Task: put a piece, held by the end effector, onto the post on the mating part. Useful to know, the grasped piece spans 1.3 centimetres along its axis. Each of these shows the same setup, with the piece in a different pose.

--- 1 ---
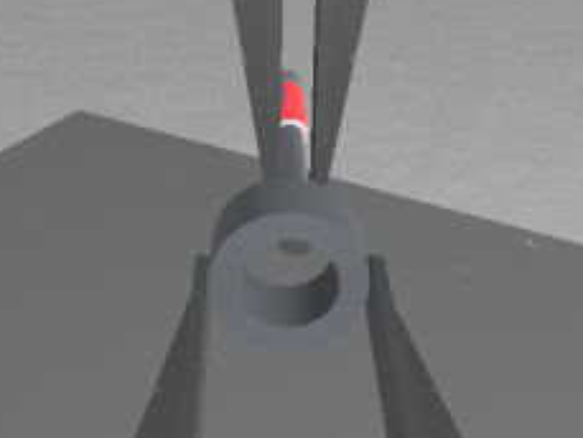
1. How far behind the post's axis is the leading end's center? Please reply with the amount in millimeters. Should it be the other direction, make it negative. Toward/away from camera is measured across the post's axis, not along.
-1

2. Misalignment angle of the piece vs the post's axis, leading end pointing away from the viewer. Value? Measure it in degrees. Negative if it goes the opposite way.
0
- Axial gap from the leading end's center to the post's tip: 3 mm

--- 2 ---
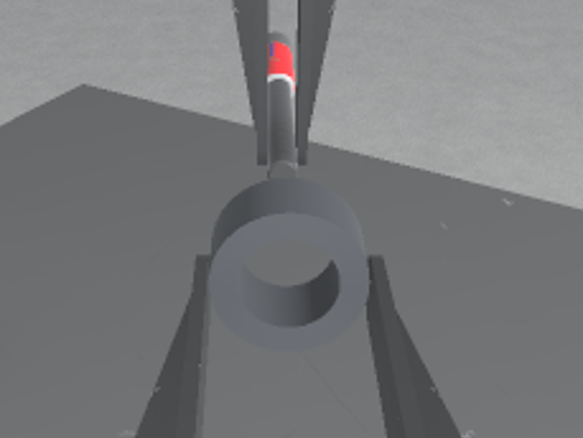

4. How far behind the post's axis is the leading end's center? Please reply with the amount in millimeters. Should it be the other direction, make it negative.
0

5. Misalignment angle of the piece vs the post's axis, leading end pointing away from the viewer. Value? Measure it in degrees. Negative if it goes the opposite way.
0
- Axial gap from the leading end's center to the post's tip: 29 mm

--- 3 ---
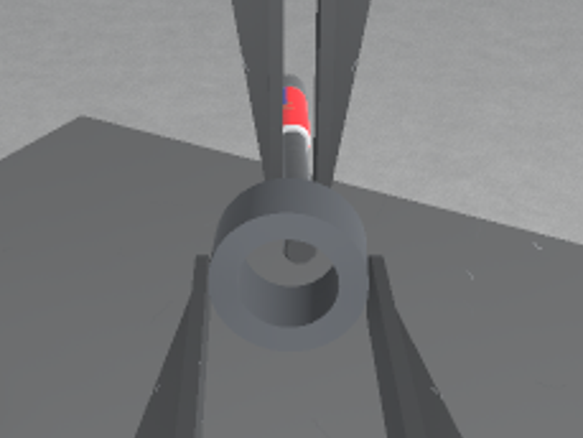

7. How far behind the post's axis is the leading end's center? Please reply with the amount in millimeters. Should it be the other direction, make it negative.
-2

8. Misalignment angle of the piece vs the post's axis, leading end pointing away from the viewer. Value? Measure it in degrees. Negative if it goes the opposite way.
0
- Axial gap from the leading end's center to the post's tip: 1 mm

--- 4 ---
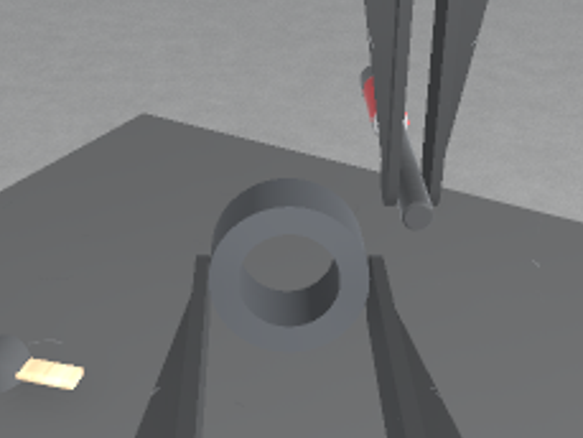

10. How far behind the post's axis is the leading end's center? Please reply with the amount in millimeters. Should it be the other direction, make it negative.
-6

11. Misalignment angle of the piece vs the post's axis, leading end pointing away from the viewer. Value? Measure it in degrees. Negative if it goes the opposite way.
4
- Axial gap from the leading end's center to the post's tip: 15 mm

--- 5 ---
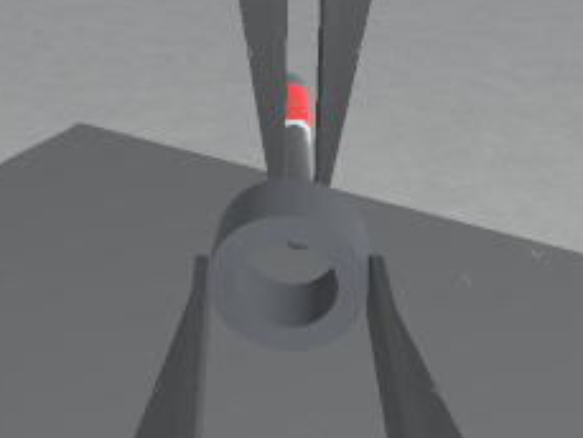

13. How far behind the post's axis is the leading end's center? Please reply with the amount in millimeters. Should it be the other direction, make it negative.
0

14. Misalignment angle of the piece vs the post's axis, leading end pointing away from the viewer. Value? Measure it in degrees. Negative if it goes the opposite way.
-4
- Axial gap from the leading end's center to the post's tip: 2 mm

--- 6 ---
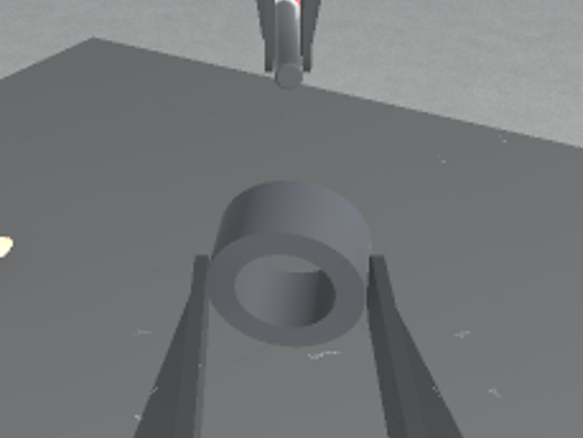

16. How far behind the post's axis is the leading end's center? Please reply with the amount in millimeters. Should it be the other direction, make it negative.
11

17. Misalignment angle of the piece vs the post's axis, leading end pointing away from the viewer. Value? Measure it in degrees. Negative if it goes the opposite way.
-13
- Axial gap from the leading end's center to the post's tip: 52 mm

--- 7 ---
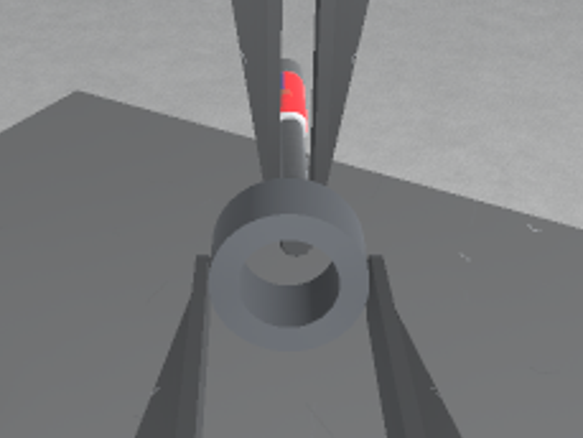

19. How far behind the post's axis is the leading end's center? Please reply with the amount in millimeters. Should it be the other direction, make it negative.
0

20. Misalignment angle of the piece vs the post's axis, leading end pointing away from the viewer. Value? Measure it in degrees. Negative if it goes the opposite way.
1
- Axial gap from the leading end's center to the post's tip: 1 mm

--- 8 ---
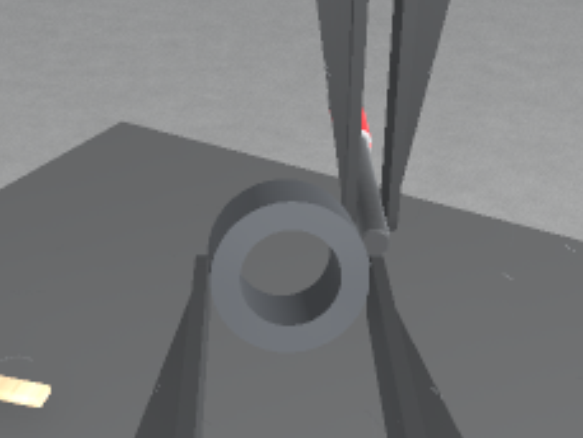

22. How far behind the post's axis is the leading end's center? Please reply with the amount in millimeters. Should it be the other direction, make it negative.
-8

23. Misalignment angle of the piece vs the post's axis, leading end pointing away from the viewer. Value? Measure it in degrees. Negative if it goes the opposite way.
8
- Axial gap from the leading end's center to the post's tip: 13 mm
